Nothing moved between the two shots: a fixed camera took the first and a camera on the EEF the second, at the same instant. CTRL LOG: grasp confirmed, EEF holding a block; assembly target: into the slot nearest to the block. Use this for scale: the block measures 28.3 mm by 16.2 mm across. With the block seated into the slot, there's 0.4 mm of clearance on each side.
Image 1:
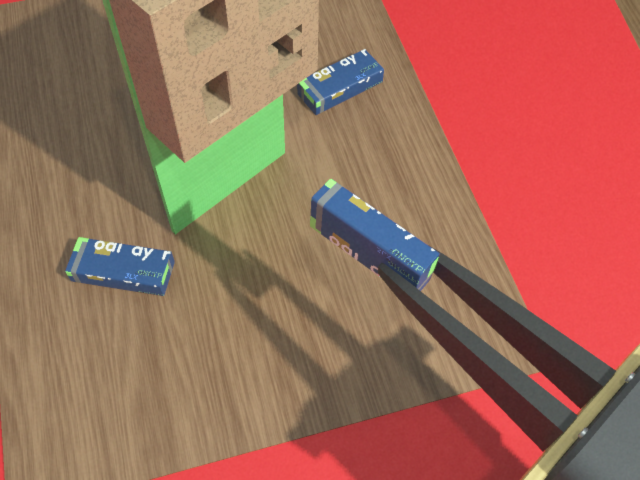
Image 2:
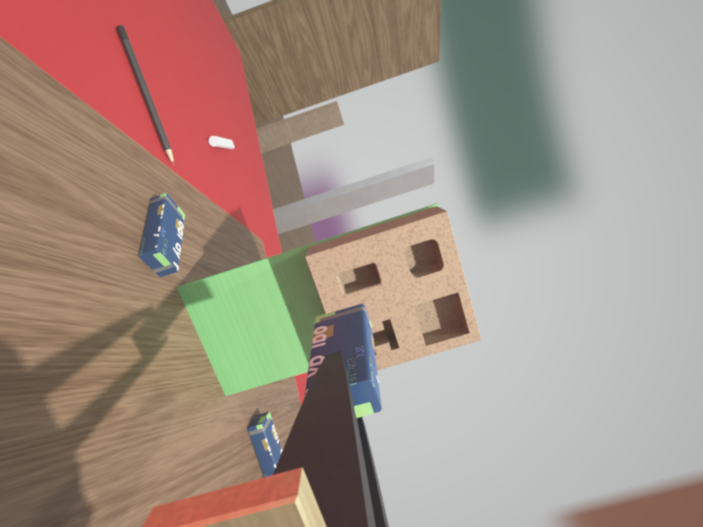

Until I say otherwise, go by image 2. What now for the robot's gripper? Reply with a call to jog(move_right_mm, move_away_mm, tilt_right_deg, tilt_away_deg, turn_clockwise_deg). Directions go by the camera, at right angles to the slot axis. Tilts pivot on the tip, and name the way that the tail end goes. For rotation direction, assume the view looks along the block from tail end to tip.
jog(10.1, -0.3, -1, -7, -1)
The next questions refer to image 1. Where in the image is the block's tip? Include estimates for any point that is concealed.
x=320, y=202
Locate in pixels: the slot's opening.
x=217, y=97
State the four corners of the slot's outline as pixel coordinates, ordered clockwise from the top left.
x=202, y=87, x=227, y=70, x=232, y=107, x=208, y=123
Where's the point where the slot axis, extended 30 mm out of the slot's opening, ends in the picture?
x=254, y=129
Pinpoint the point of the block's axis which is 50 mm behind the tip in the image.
x=399, y=258
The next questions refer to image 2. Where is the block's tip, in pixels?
x=343, y=322
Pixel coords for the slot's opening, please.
x=359, y=279
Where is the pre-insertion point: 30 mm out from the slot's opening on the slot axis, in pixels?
x=360, y=291
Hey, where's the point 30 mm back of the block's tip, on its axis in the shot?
x=343, y=353
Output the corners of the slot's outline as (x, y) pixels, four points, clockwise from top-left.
x=337, y=274, x=374, y=262, x=381, y=283, x=344, y=295
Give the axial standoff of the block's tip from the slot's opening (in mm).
82.9 mm
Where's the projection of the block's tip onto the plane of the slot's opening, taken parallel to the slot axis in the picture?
x=345, y=279
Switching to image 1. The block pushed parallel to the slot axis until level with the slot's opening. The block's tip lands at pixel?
x=215, y=112
